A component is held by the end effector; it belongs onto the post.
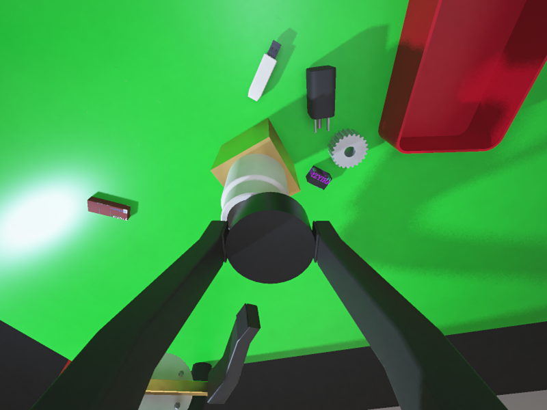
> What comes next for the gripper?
Tilt the component's rear end 9 degrees farther from the camera, pivoting on its leading end. Shift the component 11 mm left. Then push it straight on.
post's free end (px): [254, 221]
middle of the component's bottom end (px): [270, 227]
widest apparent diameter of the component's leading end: 76 px
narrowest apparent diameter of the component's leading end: 66 px
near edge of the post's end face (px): [254, 194]
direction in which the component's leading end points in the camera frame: [-0.01, -0.43, 0.90]
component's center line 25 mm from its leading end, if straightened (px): [271, 254]
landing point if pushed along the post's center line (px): [270, 221]
